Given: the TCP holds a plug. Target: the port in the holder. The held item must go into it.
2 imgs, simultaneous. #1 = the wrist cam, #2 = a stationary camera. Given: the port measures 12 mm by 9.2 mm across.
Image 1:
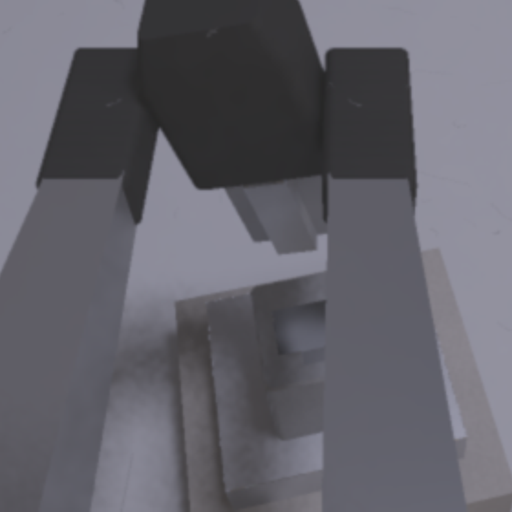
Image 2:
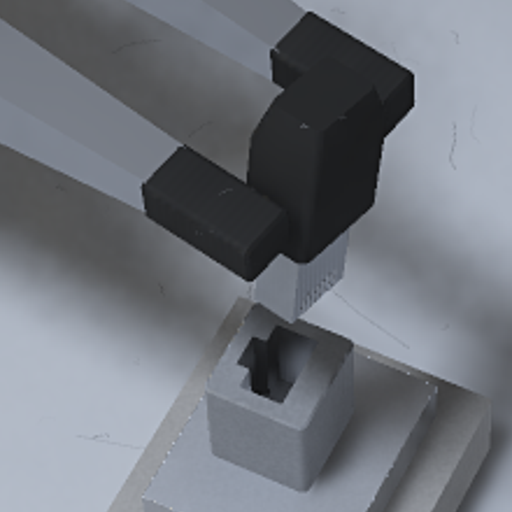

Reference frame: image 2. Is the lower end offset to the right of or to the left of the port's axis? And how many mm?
3.3 mm right

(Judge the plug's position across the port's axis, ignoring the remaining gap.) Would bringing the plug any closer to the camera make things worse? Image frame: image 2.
Yes

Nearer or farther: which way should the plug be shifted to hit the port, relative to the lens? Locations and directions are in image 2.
Farther

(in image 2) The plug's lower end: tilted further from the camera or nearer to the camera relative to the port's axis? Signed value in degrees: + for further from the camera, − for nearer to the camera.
-8

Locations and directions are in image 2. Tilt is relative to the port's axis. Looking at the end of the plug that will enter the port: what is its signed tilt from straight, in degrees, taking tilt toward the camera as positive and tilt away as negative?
8°

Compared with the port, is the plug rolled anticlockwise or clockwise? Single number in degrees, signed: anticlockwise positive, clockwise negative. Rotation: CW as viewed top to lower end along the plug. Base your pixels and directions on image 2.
-12

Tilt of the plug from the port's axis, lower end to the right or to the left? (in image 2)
Left

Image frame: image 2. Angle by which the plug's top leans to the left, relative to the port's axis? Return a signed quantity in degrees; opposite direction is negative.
-7
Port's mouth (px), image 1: (315, 324)
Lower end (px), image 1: (299, 216)
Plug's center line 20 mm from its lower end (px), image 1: (254, 118)
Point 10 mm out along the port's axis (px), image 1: (311, 289)
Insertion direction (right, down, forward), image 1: [0.04, 0.68, 0.73]
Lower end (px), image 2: (298, 289)
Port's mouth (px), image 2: (279, 364)
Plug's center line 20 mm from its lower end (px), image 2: (311, 190)
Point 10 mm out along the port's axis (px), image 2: (276, 326)
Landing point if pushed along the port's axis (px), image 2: (302, 374)
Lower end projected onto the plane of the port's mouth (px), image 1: (311, 300)
